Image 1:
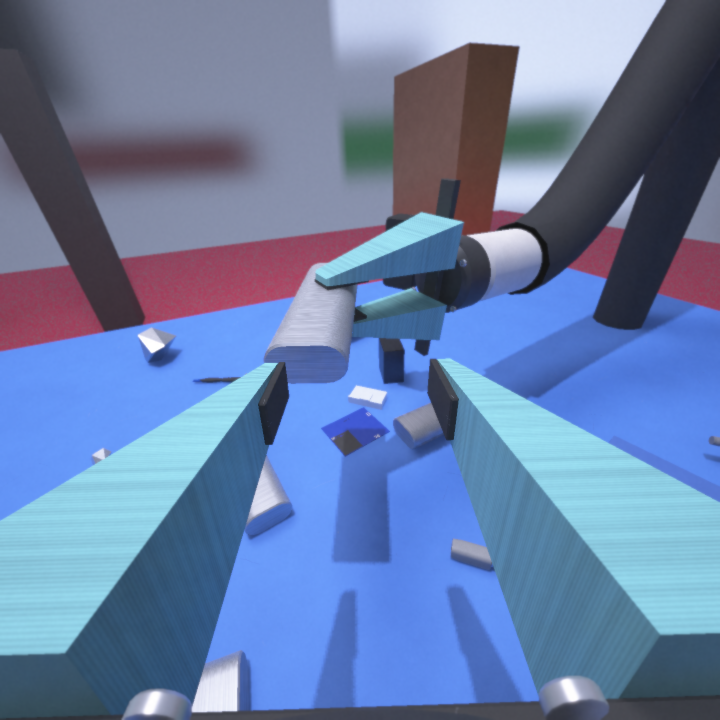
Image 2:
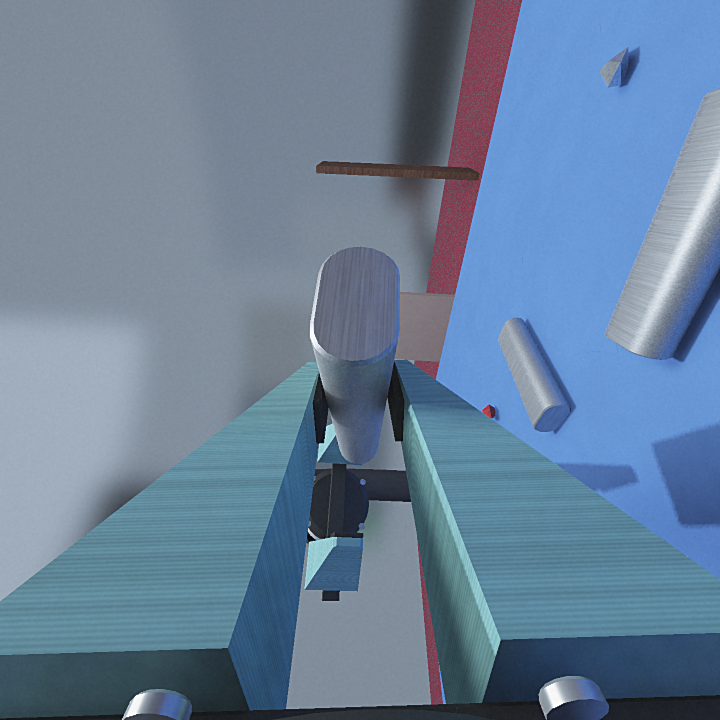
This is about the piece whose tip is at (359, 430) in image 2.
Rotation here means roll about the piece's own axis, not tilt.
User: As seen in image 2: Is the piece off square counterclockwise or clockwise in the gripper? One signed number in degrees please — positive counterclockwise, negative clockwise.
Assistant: -5
